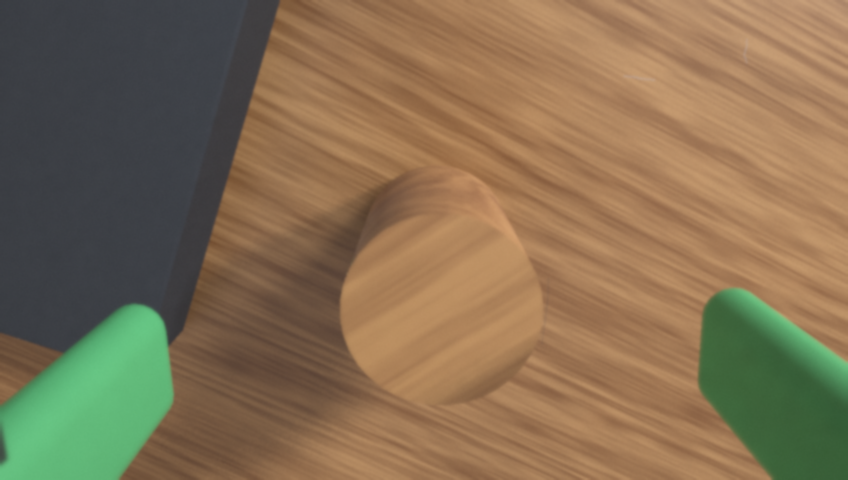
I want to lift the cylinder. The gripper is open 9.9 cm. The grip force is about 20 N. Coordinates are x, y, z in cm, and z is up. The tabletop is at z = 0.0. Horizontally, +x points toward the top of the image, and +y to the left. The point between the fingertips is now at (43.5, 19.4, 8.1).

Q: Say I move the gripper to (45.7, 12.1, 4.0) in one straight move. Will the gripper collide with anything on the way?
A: Yes.
